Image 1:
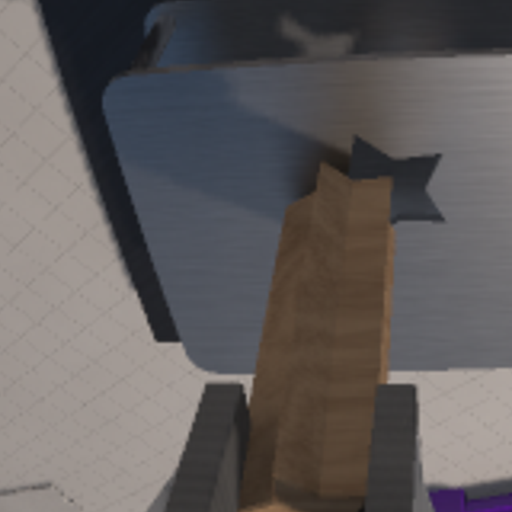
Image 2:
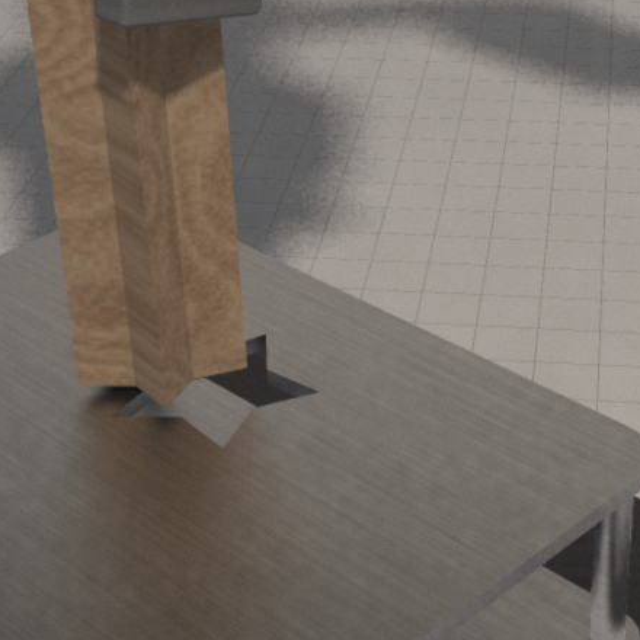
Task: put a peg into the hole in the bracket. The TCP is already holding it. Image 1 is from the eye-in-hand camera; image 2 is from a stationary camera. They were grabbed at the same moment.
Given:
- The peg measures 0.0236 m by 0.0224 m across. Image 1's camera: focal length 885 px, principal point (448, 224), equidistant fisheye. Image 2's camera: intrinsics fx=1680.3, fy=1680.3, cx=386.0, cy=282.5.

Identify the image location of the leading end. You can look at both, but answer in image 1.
(345, 204)
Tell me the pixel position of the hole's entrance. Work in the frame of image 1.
(384, 191)
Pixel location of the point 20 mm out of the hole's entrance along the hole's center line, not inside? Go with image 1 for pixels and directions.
(379, 257)
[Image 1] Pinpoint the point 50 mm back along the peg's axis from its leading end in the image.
(323, 396)
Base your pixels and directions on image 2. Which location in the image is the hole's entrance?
(212, 385)
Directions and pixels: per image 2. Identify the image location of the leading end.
(163, 364)
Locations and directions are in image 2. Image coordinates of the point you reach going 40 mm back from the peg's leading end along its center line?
(135, 107)
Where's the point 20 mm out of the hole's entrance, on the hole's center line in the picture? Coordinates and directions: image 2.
(201, 262)
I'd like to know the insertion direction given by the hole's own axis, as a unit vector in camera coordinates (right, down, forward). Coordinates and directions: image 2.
[0.02, 0.87, 0.50]
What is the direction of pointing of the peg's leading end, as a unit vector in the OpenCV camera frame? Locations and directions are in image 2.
[0.02, 0.87, 0.50]
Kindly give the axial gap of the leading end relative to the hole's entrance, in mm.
1.1 mm
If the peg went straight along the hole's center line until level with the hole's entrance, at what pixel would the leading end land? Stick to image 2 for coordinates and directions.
(163, 371)
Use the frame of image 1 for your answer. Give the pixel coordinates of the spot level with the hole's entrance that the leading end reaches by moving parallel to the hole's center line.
(346, 200)
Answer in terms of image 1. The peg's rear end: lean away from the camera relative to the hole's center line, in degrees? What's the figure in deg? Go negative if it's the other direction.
0
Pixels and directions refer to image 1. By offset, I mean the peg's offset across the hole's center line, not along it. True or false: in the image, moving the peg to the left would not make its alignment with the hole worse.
False
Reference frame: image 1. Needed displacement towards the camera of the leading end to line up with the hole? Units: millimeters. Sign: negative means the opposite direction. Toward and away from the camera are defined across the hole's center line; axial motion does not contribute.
+3.6
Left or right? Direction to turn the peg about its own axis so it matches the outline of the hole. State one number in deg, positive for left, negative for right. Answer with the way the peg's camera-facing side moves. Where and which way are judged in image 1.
+2
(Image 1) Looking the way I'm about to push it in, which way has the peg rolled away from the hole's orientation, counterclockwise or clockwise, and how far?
Clockwise, 2°.
